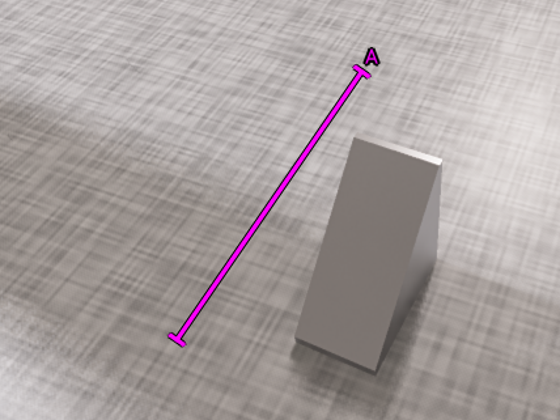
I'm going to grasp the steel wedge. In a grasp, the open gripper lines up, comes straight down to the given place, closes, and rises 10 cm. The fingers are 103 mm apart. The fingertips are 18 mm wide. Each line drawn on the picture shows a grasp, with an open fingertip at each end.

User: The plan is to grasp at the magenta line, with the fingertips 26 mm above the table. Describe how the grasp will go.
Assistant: The fingers miss it, and close on air.
